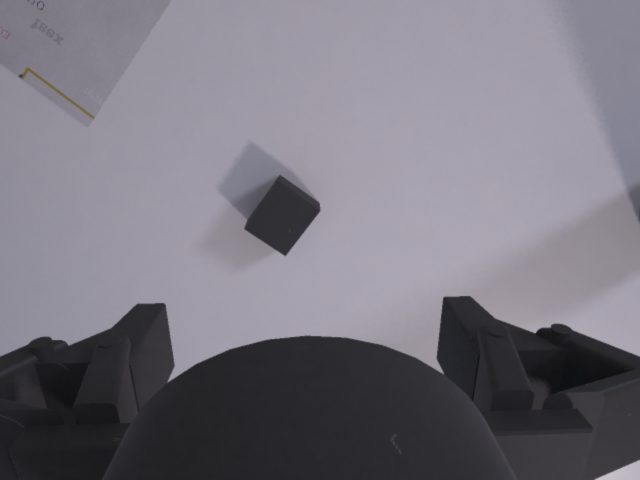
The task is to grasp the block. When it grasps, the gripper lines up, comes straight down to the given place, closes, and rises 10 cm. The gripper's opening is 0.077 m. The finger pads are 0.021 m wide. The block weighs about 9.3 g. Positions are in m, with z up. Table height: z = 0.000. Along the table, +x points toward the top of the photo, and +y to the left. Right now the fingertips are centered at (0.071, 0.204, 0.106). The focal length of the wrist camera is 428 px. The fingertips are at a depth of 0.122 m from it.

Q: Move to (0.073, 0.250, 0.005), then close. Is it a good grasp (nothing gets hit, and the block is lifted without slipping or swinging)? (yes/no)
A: no

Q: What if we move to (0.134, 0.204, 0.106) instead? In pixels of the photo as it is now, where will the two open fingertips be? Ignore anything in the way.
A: (136, 103) and (465, 100)

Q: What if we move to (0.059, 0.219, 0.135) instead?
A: (74, 453) and (409, 441)

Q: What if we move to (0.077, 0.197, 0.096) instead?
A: (203, 298) and (456, 292)

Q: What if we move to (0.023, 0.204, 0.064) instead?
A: (214, 378) and (398, 373)

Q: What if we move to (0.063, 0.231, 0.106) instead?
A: (78, 360) and (345, 353)

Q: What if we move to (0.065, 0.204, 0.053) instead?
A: (210, 273) and (399, 269)
